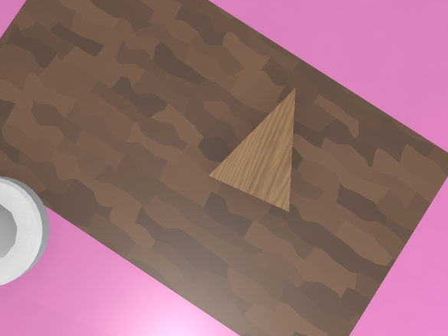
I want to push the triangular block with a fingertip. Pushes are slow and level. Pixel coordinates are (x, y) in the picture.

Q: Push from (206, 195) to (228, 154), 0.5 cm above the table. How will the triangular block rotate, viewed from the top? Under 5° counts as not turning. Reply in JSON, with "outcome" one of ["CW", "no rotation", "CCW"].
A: {"outcome": "CW"}

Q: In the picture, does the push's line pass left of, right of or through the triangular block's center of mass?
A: Left of it

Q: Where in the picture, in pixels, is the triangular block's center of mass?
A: (263, 158)
